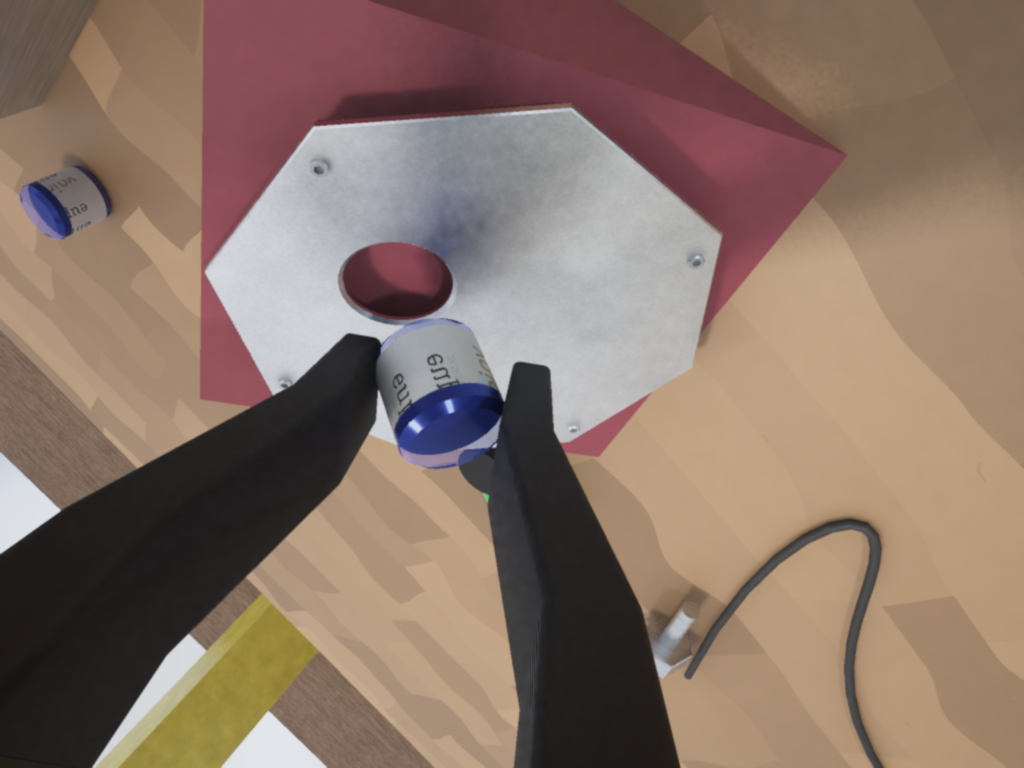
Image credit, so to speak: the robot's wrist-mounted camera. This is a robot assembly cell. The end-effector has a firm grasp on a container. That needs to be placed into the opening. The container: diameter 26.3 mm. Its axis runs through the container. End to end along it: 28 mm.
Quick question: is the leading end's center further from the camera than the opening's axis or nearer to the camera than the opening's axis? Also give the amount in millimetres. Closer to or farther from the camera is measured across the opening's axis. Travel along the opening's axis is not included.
Further, 6.0 mm
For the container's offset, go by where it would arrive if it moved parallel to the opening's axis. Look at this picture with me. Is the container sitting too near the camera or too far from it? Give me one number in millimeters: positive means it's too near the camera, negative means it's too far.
-6.0 mm
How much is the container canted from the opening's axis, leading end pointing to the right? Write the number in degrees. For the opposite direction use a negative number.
-17.6
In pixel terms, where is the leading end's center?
[423, 350]
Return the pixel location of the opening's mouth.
[398, 286]
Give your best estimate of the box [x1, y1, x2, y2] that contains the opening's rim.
[342, 245, 452, 322]
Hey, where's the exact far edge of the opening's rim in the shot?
[397, 322]
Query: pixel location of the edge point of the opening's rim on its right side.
[452, 290]
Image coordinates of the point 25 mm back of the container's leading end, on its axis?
[454, 430]
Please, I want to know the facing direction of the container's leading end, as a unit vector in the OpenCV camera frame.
[-0.36, -0.76, 0.55]
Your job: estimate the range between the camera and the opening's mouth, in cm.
18.6 cm
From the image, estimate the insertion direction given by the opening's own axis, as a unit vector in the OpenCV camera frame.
[-0.06, -0.80, 0.59]
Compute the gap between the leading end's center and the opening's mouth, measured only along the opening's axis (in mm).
15.4 mm
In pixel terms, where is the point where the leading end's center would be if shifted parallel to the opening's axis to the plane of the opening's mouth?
[424, 304]
